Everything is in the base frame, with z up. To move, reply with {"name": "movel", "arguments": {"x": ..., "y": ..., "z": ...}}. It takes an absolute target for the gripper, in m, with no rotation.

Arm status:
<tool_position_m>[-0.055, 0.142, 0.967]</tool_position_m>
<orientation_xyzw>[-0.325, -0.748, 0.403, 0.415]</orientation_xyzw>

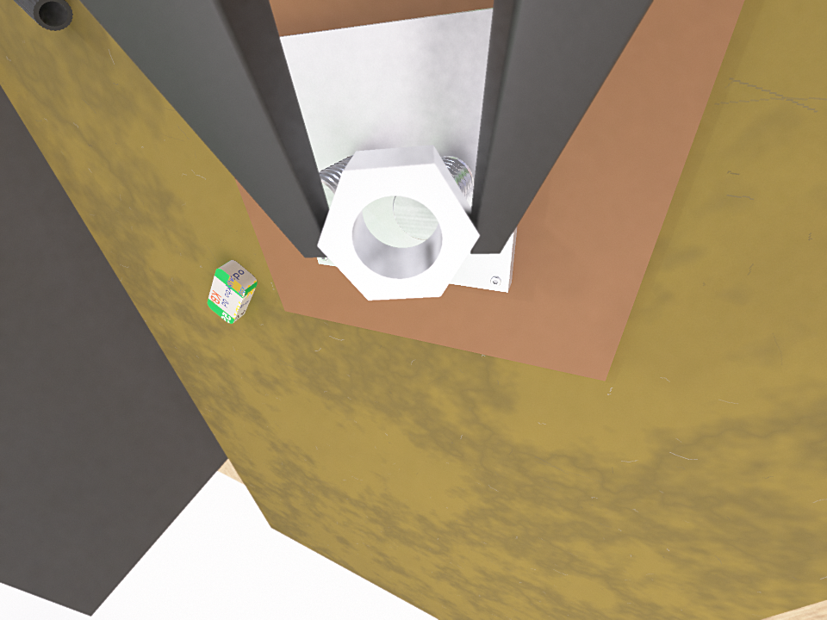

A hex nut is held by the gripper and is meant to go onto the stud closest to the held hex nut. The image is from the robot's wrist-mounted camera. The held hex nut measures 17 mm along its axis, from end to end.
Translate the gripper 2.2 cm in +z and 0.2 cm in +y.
{"name": "movel", "arguments": {"x": -0.055, "y": 0.144, "z": 0.989}}
